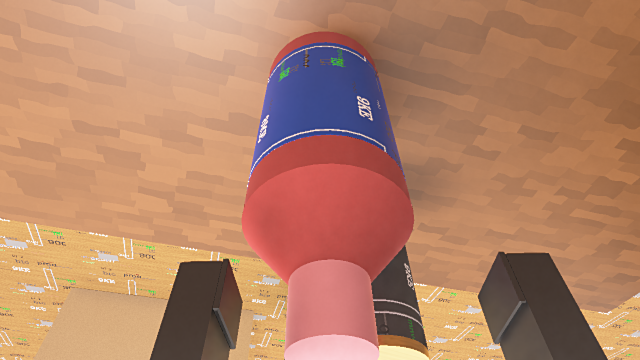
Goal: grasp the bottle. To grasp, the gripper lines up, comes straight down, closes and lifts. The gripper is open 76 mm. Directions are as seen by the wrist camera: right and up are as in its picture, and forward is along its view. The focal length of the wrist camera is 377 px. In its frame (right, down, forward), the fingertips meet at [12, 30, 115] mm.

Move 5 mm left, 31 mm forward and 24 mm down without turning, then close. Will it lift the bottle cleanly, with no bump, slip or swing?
No.

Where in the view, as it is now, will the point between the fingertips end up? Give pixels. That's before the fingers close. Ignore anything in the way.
[339, 320]

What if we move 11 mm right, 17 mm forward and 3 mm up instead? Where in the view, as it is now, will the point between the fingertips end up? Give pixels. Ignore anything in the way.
[387, 255]

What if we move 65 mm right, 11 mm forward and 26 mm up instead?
[554, 191]

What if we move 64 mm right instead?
[572, 278]

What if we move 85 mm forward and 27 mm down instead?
[343, 288]
